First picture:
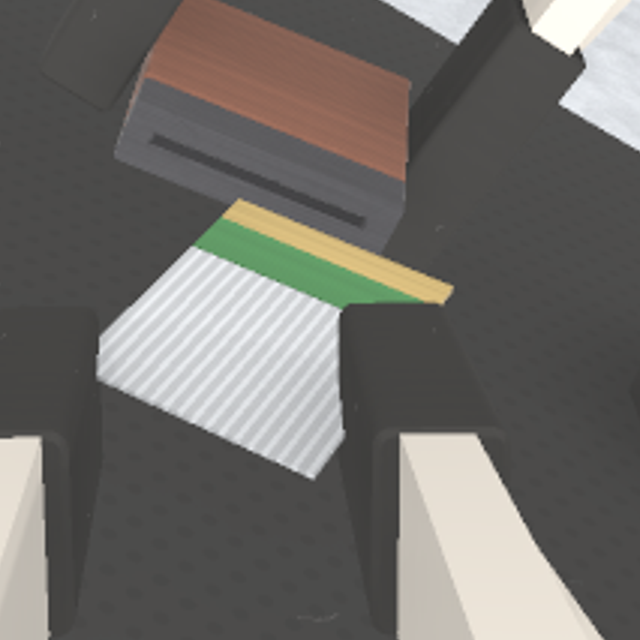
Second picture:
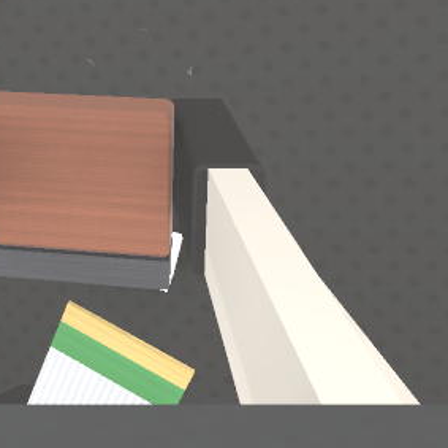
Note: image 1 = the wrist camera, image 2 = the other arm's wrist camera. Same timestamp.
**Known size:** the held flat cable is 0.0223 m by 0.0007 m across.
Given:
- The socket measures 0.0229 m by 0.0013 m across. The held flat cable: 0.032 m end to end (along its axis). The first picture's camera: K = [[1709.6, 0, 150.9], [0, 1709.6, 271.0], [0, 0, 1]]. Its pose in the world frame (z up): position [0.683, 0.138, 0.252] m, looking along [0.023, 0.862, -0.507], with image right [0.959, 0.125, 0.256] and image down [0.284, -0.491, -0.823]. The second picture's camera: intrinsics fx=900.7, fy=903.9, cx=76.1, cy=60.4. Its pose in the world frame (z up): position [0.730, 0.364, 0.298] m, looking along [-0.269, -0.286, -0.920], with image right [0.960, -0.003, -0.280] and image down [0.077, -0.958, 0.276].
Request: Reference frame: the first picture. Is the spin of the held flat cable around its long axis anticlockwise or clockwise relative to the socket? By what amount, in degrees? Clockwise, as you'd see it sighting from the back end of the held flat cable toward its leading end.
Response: 12.3 degrees anticlockwise
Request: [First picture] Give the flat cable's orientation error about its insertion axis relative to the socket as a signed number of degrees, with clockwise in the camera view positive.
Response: -12.3°
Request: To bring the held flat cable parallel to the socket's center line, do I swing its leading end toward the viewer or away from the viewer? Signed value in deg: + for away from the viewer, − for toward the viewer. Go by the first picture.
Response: -1.0
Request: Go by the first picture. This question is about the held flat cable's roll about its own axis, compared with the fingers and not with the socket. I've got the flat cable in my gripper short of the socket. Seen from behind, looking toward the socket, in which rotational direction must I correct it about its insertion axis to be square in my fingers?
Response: Counter-clockwise
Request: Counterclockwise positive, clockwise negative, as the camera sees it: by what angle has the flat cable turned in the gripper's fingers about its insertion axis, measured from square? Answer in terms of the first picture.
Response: -11.2°
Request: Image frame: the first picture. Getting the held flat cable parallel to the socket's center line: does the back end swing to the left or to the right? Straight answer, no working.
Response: right
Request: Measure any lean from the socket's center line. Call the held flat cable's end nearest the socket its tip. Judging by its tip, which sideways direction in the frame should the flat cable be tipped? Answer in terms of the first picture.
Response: Left
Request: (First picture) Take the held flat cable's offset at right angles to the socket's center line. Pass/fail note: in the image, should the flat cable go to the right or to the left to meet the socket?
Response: To the left
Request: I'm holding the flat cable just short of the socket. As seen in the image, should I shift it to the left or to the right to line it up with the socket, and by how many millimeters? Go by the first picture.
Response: To the left, 9 mm
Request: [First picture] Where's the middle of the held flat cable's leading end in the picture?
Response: (343,244)
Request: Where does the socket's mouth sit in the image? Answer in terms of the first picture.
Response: (258,182)
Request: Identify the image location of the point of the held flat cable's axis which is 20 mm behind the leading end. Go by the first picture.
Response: (253,348)
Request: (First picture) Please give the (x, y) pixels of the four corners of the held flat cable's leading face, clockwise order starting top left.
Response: (241,199), (450,285), (449,292), (240,205)
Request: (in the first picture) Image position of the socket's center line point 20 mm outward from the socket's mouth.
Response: (238,295)
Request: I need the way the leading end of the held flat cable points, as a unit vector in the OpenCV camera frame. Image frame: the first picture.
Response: [0.47, -0.46, 0.75]
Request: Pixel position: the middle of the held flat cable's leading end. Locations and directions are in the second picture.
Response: (130,336)
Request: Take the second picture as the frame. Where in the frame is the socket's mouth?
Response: (79,269)
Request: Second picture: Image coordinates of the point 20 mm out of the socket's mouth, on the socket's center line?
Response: (81,372)
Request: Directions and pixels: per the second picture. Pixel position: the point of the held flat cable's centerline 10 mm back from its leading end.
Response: (110,378)
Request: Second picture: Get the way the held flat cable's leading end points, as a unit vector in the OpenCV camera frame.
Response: [0.29, -0.84, -0.47]
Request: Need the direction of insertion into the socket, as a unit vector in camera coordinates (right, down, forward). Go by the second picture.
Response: [-0.02, -0.94, -0.35]
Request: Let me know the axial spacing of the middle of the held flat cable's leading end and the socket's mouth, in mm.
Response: 10
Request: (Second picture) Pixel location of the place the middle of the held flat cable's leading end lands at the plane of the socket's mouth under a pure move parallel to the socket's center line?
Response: (130,283)
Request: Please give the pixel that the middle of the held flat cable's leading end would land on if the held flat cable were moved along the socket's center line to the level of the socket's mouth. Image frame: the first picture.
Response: (348,192)
